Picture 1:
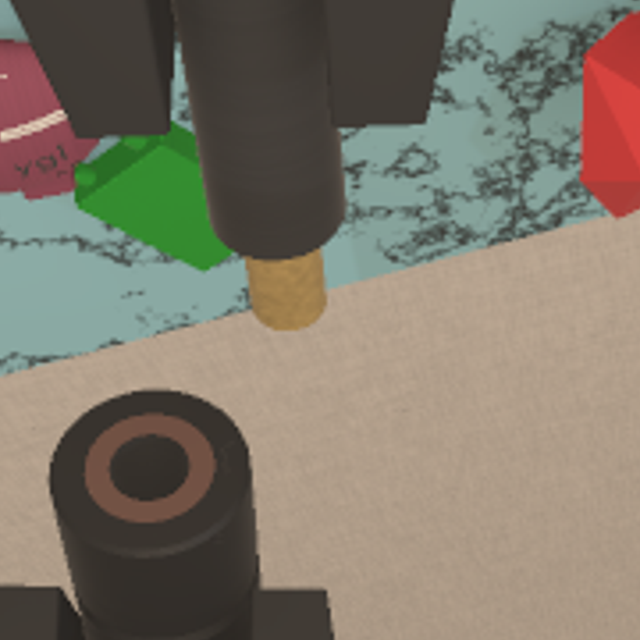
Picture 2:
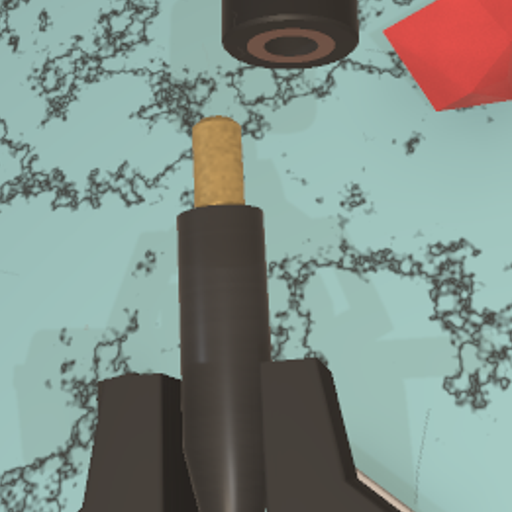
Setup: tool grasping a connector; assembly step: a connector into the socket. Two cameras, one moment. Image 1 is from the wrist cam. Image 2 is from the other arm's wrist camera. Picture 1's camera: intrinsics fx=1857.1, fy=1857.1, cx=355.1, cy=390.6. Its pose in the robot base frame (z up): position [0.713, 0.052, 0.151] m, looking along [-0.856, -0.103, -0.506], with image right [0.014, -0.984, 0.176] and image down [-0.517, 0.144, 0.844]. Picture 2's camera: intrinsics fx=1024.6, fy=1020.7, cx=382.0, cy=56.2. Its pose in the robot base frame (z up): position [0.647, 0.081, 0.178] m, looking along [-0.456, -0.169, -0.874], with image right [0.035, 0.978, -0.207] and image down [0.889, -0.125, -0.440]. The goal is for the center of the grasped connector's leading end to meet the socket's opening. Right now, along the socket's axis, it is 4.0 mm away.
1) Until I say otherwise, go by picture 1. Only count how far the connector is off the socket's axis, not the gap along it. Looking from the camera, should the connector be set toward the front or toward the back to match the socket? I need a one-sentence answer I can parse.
It should be set toward the front.
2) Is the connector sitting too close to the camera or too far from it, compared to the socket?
Too far
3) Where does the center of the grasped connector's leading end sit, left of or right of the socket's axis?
right
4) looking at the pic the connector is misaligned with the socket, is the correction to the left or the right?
to the left
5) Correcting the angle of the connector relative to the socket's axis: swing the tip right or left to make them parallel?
left
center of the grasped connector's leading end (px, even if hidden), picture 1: (290, 308)
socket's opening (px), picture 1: (149, 467)
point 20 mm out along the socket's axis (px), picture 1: (120, 289)
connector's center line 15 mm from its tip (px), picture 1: (272, 167)
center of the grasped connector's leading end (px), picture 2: (216, 121)
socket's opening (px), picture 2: (291, 46)
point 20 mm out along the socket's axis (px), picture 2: (295, 233)
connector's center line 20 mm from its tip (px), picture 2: (223, 297)
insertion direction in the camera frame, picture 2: [-0.05, -0.93, 0.37]
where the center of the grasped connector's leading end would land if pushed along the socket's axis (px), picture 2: (216, 88)
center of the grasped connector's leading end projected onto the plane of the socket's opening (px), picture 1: (291, 342)
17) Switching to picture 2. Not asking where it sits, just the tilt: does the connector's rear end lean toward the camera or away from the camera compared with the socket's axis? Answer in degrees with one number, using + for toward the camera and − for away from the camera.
1
